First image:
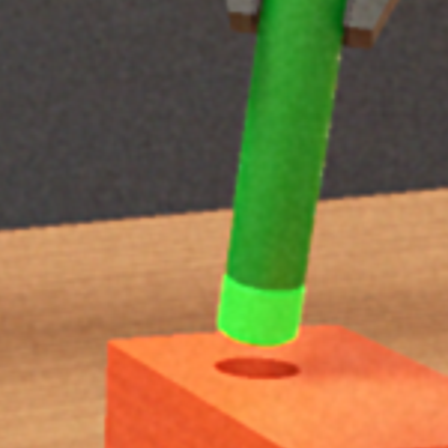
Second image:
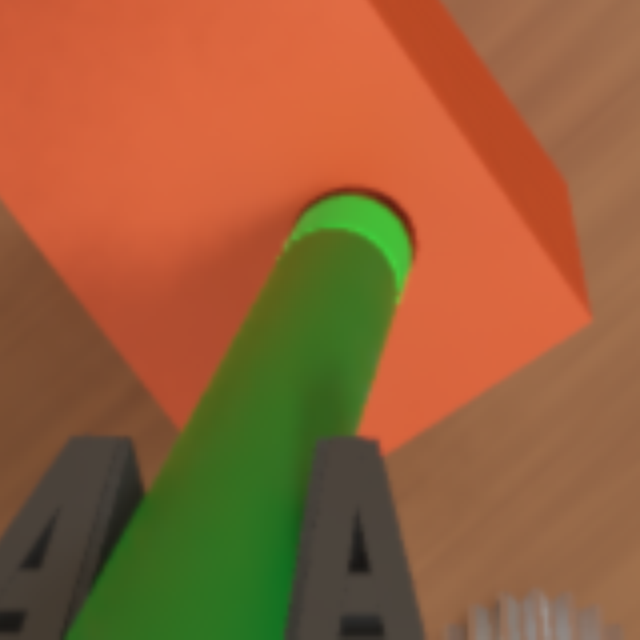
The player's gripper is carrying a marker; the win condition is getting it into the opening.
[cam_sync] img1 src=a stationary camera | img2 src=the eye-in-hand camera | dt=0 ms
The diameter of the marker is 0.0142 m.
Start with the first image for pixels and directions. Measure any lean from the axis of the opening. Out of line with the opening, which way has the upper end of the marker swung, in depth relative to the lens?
Toward the lens
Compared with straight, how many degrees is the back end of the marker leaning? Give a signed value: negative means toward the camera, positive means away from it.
-9°
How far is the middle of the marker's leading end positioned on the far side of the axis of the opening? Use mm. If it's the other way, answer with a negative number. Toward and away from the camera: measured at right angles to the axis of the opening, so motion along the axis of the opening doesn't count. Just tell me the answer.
-3
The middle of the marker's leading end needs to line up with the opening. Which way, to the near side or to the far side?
Far side
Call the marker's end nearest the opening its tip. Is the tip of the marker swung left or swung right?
It's swung left.
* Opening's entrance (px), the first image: (257, 368)
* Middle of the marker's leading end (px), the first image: (256, 333)
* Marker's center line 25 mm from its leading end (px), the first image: (275, 204)
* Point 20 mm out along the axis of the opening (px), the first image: (262, 261)
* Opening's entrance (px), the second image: (352, 246)
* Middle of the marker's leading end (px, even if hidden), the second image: (350, 254)
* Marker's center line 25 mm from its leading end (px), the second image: (310, 346)
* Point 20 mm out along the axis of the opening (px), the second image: (343, 339)
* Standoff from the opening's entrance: 7 mm
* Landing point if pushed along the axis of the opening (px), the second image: (353, 224)
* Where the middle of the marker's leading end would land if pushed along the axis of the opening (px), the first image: (254, 371)
